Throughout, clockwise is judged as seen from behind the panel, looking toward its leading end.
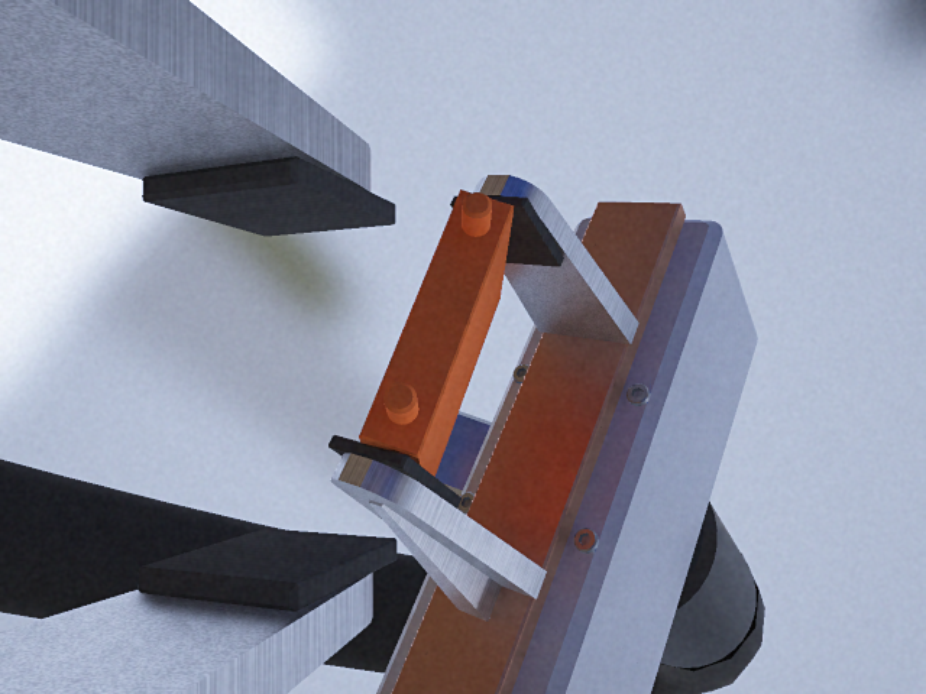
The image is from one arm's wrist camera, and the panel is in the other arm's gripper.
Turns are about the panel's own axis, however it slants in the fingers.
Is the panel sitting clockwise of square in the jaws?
yes
